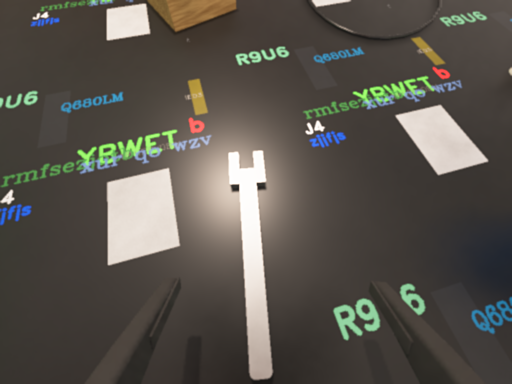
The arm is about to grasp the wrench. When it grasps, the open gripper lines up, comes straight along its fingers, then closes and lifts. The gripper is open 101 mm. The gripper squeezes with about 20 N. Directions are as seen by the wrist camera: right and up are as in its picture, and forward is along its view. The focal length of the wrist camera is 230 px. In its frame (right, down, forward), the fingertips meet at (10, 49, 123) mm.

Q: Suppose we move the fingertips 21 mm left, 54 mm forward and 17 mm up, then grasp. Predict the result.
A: It's held firmly, and lifts cleanly.

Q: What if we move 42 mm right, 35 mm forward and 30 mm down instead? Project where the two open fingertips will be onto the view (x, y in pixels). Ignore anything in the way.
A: (258, 306) and (405, 309)

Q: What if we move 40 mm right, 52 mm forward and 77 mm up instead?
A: (255, 155) and (387, 157)

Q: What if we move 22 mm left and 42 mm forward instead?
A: (169, 259) and (309, 261)

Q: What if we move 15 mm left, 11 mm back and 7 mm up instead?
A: (143, 276) and (350, 280)
